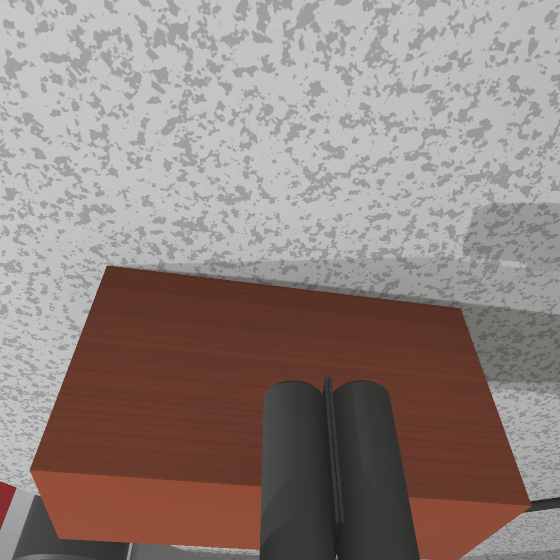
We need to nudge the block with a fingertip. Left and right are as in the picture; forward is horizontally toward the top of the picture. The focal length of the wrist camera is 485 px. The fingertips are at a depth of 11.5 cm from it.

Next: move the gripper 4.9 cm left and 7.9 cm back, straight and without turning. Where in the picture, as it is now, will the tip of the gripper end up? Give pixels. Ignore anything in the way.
(171, 526)

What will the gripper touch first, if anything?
The block
